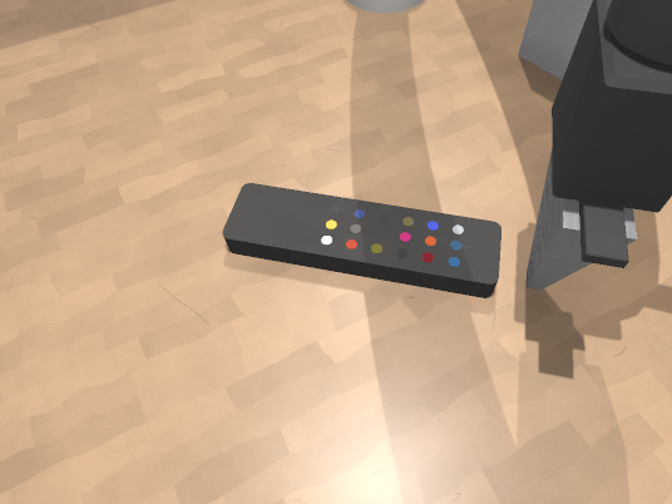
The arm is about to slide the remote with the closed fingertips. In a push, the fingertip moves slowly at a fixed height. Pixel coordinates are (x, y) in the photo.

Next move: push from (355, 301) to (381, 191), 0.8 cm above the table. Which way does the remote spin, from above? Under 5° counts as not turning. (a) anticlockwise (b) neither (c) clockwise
a
